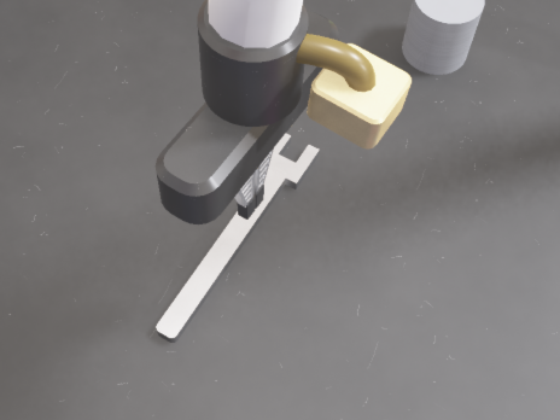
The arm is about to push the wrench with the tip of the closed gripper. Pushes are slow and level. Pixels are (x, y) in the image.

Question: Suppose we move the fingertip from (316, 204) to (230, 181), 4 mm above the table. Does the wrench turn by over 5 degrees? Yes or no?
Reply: Yes
